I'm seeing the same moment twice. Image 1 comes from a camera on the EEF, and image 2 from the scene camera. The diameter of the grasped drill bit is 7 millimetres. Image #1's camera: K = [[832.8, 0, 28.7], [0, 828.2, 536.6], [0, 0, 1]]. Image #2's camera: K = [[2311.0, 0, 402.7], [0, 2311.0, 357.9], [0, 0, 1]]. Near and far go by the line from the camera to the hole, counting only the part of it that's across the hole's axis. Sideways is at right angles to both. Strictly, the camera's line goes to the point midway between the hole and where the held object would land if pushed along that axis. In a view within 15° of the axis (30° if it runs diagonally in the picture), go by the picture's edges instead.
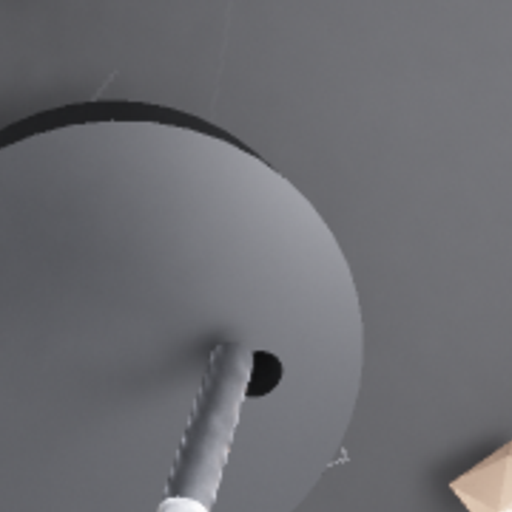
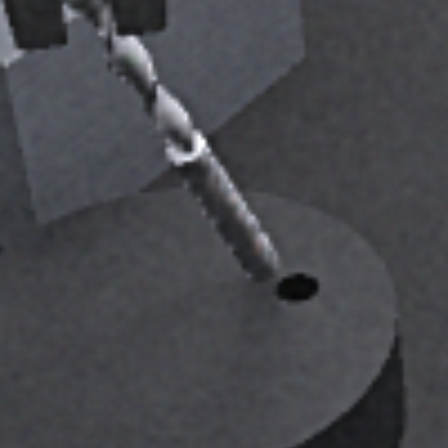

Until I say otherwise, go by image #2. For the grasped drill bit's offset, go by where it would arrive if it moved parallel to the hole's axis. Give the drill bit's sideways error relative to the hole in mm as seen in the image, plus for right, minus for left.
-5.5 mm

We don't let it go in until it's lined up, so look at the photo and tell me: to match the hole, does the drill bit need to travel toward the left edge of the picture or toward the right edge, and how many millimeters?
Toward the right edge, 5.5 mm

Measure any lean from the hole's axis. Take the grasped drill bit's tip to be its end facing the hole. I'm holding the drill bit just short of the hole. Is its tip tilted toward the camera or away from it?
Away from the camera.

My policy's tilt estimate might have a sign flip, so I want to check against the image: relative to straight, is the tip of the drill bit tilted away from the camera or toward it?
The tip is tilted away from the camera.

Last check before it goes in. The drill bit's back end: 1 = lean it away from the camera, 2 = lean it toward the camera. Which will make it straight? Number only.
1

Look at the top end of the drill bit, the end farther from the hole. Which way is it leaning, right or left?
Left

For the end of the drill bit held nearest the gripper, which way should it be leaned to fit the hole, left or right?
right

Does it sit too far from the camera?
Yes.

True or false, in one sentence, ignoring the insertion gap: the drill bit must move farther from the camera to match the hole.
False, it must not move farther from the camera.

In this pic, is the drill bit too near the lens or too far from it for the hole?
Too far
